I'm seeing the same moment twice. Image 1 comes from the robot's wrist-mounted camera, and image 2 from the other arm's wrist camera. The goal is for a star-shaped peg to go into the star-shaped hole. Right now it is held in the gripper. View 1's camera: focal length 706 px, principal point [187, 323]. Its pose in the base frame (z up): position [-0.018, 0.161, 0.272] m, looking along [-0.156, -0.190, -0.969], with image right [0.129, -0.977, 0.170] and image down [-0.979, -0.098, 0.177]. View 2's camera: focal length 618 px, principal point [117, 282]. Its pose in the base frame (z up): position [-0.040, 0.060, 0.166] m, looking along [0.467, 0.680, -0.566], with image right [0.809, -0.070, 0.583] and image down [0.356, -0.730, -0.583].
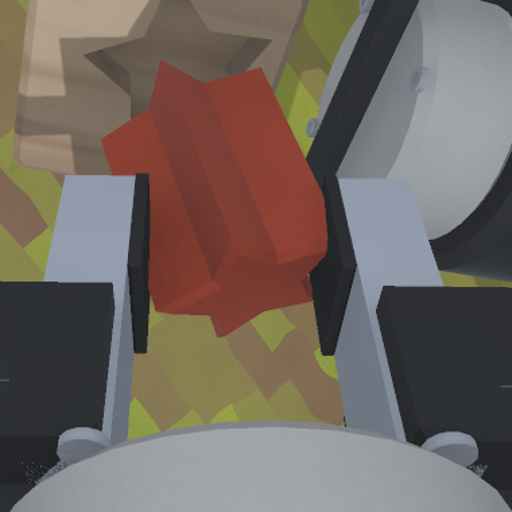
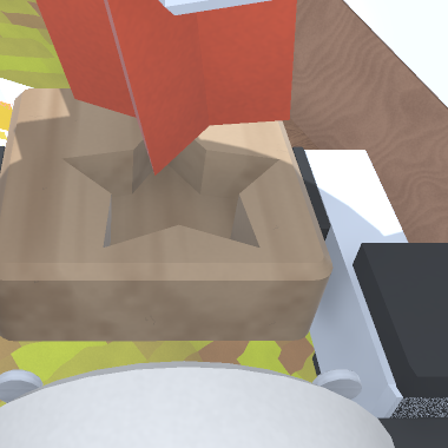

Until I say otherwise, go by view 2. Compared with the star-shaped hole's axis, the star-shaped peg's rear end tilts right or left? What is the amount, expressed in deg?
10.3 deg left
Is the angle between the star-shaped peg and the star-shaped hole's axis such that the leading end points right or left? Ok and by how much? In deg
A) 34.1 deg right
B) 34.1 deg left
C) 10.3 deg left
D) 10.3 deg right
D
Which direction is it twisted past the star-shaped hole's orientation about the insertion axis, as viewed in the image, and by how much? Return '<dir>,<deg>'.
counterclockwise,16.5
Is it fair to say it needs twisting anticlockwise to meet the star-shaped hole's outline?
No
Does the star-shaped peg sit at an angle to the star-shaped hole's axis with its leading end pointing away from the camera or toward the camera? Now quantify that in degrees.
19.3 deg away
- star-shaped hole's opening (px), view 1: [179, 76]
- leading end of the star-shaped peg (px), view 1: [185, 116]
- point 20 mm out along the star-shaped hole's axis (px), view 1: [185, 127]
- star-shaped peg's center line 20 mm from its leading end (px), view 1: [218, 200]
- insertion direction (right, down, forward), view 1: [-0.07, -0.71, 0.70]
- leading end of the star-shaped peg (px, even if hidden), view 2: [186, 86]
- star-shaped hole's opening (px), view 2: [173, 180]
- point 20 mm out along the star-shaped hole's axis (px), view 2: [184, 67]
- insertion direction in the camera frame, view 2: [-0.01, 0.68, 0.73]
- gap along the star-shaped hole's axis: 17 mm
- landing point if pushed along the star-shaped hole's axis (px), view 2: [176, 180]
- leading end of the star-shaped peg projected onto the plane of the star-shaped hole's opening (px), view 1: [180, 74]
